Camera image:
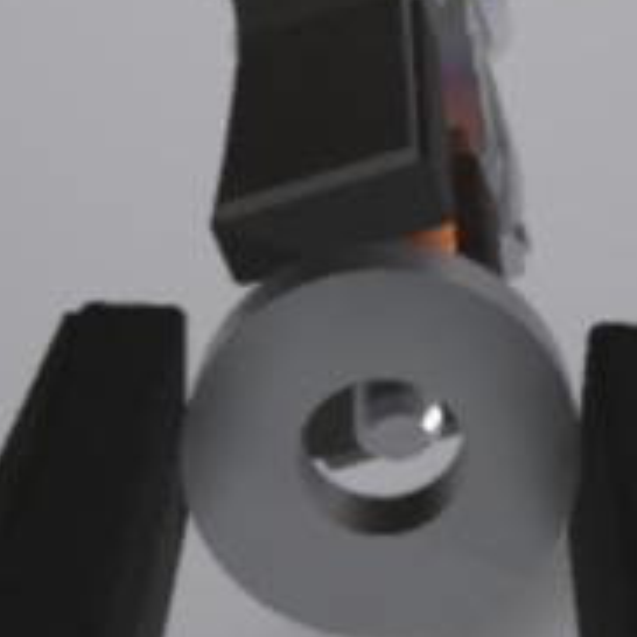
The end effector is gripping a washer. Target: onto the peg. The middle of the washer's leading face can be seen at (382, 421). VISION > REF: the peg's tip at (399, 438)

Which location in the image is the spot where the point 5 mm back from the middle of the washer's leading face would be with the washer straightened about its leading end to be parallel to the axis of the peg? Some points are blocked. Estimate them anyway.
(384, 467)

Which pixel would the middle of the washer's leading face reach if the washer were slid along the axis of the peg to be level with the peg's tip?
(380, 354)

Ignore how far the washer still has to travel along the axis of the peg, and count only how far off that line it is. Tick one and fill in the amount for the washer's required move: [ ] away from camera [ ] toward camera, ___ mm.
Away from camera, 11 mm

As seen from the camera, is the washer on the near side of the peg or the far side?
near

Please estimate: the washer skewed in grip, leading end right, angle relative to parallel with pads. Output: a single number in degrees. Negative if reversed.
-1

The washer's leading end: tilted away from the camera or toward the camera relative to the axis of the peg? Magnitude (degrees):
12° away

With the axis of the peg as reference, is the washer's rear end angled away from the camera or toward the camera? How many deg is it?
12° toward

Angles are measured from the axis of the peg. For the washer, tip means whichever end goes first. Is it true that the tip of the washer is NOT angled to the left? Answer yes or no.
yes

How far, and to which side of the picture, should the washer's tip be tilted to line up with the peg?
2° to the left

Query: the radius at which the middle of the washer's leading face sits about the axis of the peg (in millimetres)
11

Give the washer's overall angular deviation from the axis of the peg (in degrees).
13
